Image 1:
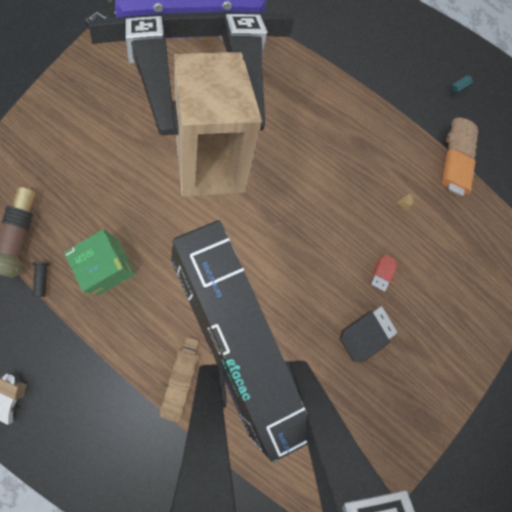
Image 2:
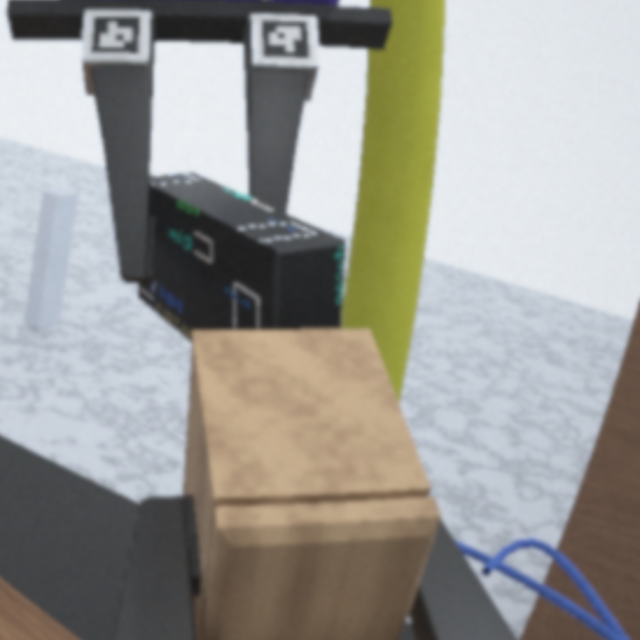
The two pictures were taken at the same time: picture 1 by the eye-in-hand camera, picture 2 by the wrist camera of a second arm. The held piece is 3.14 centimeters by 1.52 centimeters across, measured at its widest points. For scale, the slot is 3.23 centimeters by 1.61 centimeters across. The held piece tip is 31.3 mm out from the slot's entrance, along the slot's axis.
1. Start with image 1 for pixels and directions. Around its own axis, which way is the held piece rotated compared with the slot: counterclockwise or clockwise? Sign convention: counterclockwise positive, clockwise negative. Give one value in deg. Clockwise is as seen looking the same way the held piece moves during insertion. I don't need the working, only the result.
1
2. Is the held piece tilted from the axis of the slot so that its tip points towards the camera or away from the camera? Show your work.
If it were straight, the held piece would be seen about 63° from end-on
It's seen about 79° from end-on
Its back end leans 79 - 63 = 16° away from the camera, so its tip points towards the camera
So: towards
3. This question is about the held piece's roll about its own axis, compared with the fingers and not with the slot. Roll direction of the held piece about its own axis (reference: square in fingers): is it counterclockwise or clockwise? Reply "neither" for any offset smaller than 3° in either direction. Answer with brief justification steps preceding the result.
Across its tip, its midline runs from (172, 249) to (211, 233)
Square in the fingers, that would run from (172, 249) to (211, 232)
So it's rolled about 2° clockwise
So: neither
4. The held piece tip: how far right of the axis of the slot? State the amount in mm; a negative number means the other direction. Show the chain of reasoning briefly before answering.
Tip at (192, 241), slot at (218, 162)
Gap along the axis ≈ 31.3 mm
Pushed straight in, it lands at (184, 165)
Its miss has a component of 34.1 px left
Scale that way ≈ 2.75 px/mm
Offset = 34.1 / 2.75 = 12.4 mm
So: -12.4
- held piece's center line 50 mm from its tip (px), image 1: (255, 382)
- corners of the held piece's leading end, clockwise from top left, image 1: (174, 237), (217, 220), (206, 243), (171, 258)
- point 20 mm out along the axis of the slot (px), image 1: (225, 208)
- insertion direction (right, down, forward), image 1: [-0.08, -0.90, 0.42]
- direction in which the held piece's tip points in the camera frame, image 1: [-0.40, -0.90, 0.16]
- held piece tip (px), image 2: (309, 326)
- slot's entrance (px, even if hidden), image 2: (267, 438)
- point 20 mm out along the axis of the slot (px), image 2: (252, 363)
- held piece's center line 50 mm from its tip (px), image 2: (199, 256)
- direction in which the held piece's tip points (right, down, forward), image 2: [0.35, 0.23, -0.91]
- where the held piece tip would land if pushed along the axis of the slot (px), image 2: (344, 437)
